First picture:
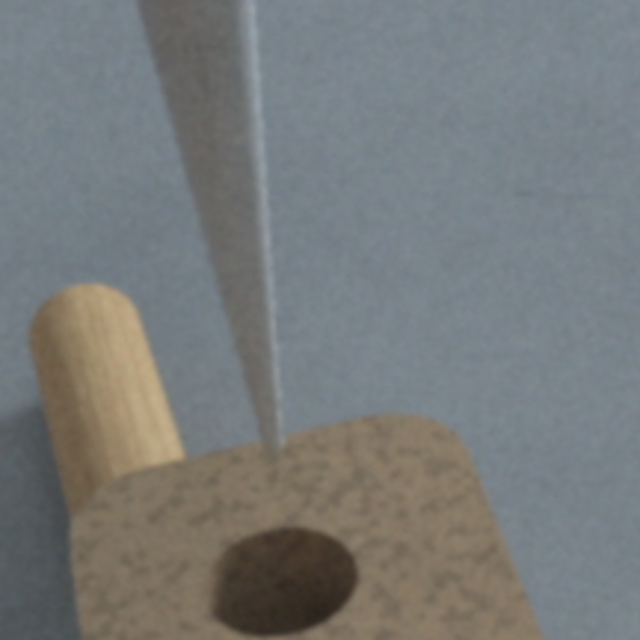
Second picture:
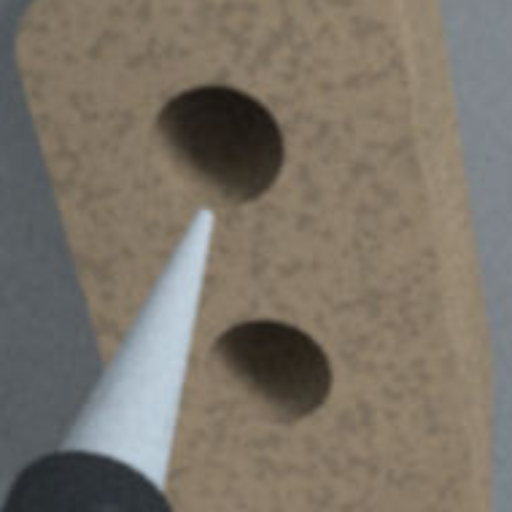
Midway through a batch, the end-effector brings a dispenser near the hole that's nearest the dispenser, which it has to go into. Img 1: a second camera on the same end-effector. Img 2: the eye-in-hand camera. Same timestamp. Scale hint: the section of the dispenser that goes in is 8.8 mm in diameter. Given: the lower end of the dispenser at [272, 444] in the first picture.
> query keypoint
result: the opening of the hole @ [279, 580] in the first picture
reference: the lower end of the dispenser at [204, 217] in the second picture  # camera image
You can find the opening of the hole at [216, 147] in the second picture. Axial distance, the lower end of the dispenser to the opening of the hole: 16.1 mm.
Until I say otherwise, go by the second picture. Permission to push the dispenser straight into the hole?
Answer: Yes. It's lined up and straight, so push it straight in.
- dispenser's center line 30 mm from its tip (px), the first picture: [216, 117]
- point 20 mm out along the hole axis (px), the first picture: [248, 411]
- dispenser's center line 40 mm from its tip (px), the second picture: [110, 471]
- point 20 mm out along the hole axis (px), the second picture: [181, 237]
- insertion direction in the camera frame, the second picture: [0.27, -0.49, 0.83]
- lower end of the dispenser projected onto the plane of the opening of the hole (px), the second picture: [230, 146]
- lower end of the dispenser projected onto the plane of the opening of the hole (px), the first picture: [295, 577]
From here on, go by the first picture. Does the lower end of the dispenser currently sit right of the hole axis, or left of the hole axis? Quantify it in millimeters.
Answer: right, 1 mm
